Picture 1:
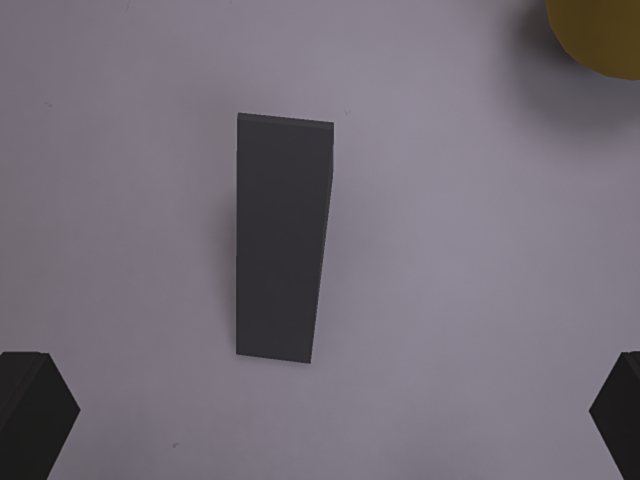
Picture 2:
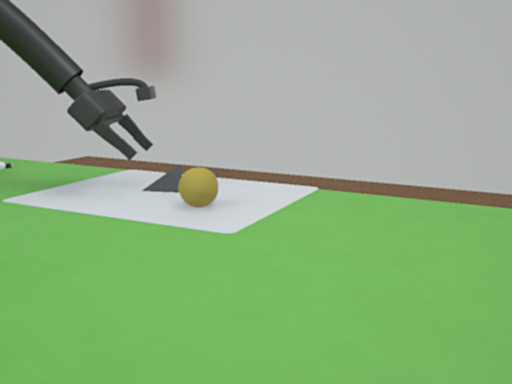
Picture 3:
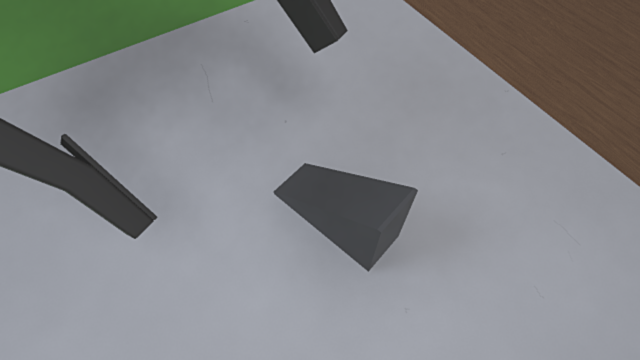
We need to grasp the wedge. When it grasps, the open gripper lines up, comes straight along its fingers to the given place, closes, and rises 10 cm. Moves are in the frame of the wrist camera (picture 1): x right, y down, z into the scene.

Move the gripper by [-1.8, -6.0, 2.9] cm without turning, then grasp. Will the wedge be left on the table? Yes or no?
Yes
